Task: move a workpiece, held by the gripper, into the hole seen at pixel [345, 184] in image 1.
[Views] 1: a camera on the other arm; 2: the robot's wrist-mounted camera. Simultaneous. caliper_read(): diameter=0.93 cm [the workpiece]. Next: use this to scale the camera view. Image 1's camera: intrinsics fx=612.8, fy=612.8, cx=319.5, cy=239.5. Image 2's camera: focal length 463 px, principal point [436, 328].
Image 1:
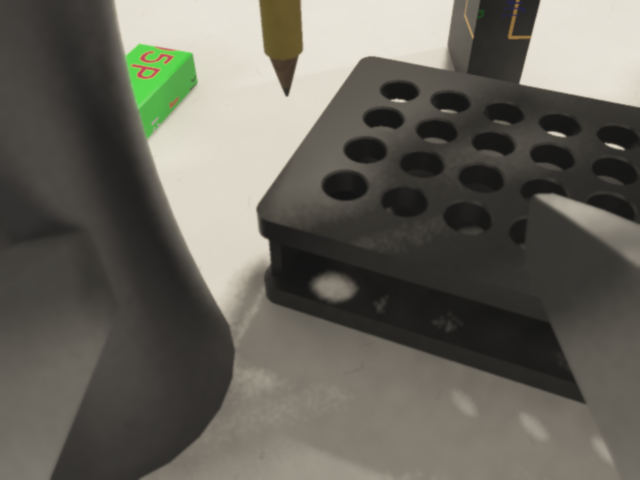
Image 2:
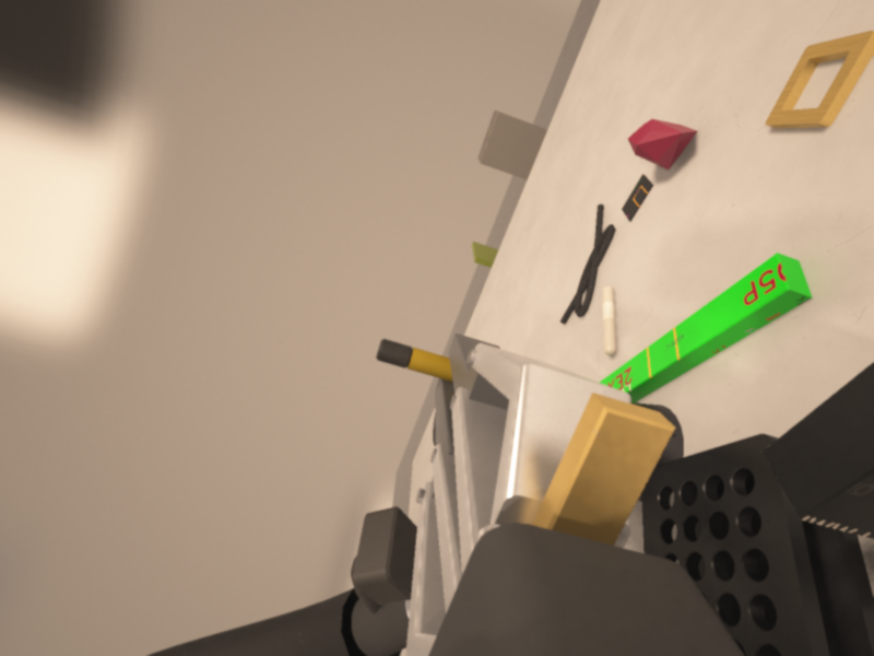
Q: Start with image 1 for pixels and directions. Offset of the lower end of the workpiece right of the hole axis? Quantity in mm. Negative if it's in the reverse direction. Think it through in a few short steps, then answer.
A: Leading end at [287, 95], hole at [345, 184]
Gap along the axis ≈ 7.2 mm
Pushed straight in, it lands at [288, 120]
Its miss has a component of 55.4 px left
Scale that way ≈ 4.16 px/mm
Offset = 55.4 / 4.16 = 13.3 mm
=> -13.3
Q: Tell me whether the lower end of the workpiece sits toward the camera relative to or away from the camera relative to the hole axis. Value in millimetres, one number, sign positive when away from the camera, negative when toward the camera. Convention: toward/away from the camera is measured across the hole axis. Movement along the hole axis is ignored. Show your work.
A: Image 1: leading end at [287, 95], hole at [345, 184]
Image 2: leading end at [675, 435], hole at [665, 497]
Let g be the gap along the axis, d the offset away from image 1's camera, and s the offset to the right in image 1
s ≈ -13.3 mm
In image 1 it looks 21.5 mm out along the axis: 0.76 g + 0.65 d + 0.04 s = 21.5
In image 2 it looks -0.6 mm out along the axis: 0.8 g - 0.46 d - 0.39 s = -0.6
Solving: g = 7.3 mm, d = 25.3 mm
=> 25.3
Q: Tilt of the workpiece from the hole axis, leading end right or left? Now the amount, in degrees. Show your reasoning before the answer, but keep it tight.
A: Leading end at [287, 95]
20 mm back along its center line: [281, 18]
If it were straight, that would be at [282, 18]
The difference has a component of 1.4 px left
At about 4.48 px/mm, that's 1.4 / 4.48 = 0.3 mm
Its back end leans asin(0.3 / 20) = 1° that way, so its leading end points right
=> 1° right
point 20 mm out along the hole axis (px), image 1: [347, 109]
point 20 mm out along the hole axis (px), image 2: [625, 487]
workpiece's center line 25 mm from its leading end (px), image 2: [624, 420]
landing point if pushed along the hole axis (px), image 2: [690, 439]
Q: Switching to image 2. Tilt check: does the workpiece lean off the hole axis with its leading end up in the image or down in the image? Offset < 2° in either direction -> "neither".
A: neither
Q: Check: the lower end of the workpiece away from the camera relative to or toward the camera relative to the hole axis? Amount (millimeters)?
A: 8.7 mm toward
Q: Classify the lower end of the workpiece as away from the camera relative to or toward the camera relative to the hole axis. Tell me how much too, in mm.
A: 8.7 mm toward
